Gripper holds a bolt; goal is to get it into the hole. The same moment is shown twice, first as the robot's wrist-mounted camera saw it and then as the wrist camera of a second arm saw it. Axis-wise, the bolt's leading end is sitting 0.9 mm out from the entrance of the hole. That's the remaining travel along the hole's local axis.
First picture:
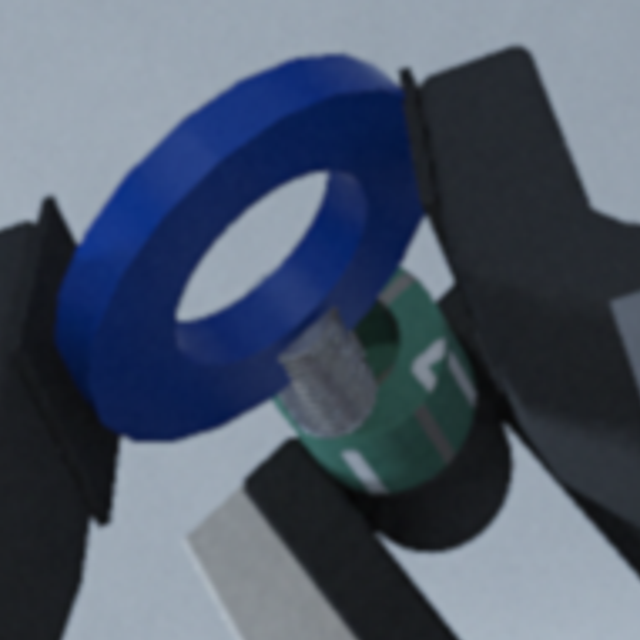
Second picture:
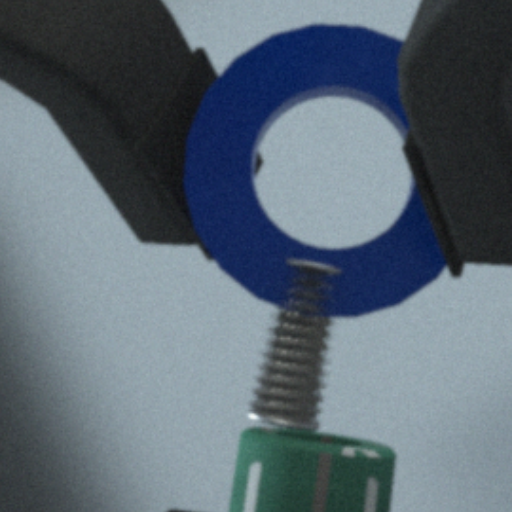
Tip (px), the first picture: (331, 393)
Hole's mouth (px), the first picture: (349, 343)
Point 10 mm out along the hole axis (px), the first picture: (305, 278)
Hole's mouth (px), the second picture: (319, 438)
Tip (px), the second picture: (282, 423)
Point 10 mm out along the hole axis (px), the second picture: (335, 310)
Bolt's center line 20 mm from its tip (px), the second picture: (332, 172)
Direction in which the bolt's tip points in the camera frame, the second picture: [-0.19, 0.96, -0.21]
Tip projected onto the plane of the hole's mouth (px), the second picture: (280, 435)
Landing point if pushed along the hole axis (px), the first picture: (335, 399)

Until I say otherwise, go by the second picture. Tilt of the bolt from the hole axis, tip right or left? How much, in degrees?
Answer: 4 degrees left

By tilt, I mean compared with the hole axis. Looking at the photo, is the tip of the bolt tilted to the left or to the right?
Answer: To the left.

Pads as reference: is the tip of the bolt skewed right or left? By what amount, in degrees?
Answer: 5 degrees left

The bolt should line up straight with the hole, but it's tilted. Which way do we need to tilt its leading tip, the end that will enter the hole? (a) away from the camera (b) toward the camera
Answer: b

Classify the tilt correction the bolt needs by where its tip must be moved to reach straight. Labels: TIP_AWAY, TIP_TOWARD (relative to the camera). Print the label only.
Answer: TIP_TOWARD

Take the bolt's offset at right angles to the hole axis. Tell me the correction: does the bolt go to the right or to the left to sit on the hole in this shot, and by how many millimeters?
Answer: To the right, 3.0 millimeters

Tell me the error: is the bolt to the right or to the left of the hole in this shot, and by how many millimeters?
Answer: To the left, 3.0 millimeters

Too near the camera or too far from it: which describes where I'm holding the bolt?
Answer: Too near the camera.

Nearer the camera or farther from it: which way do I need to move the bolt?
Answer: Farther from it.

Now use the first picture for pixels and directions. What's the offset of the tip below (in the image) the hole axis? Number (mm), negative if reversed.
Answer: +3.5

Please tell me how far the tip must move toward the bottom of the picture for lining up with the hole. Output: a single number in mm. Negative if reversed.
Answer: -3.5

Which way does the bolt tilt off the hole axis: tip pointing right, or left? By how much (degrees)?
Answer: 4 degrees left

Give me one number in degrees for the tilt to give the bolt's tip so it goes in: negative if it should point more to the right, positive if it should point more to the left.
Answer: -4°
